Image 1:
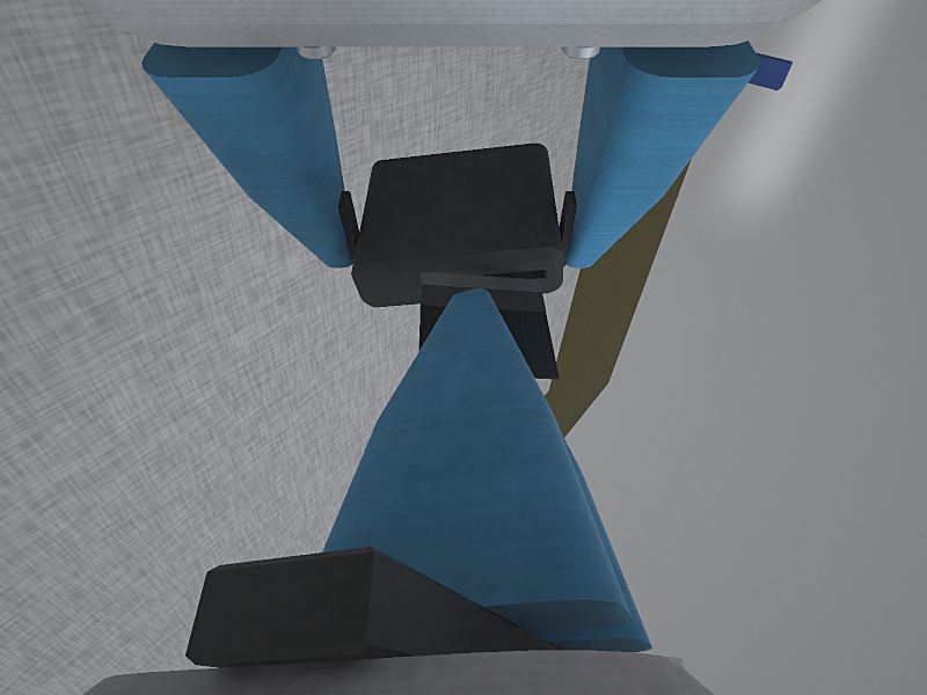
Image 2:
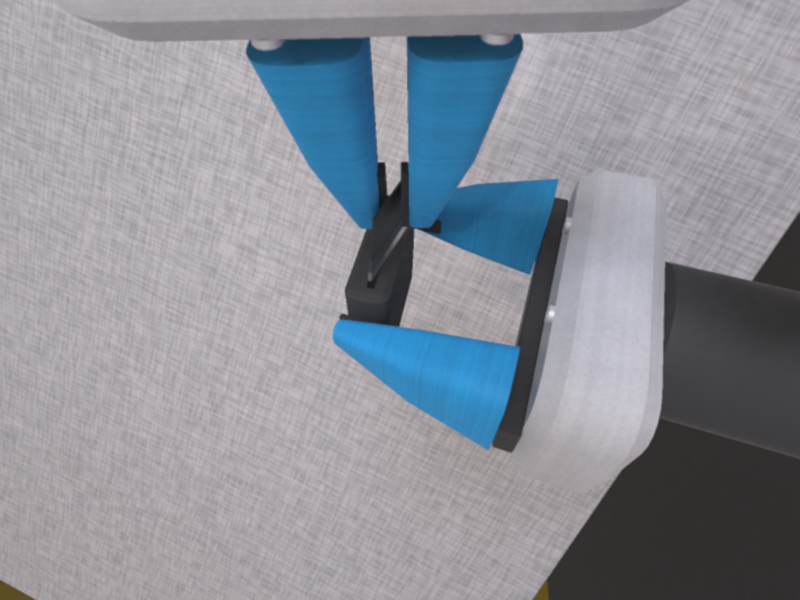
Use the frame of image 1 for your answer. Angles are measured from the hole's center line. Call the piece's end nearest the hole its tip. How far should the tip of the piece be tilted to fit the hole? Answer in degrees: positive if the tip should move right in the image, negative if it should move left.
+2.8°

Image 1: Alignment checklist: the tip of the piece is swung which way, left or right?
left

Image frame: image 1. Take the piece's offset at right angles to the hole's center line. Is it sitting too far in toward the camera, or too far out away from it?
Too far in toward the camera

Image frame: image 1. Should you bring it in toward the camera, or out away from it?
Out away from it

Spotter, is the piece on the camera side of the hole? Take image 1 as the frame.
Yes

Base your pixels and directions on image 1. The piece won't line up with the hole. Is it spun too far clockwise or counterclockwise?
It's spun 14.1° too far clockwise.

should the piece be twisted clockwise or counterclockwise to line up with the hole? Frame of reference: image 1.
counterclockwise

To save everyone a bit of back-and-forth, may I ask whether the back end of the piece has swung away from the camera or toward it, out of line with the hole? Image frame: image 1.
Toward

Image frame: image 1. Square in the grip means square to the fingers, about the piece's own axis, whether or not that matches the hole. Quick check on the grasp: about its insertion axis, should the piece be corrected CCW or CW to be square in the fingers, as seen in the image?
CCW

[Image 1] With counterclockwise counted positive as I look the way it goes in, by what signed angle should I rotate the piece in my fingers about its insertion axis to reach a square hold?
27.2°
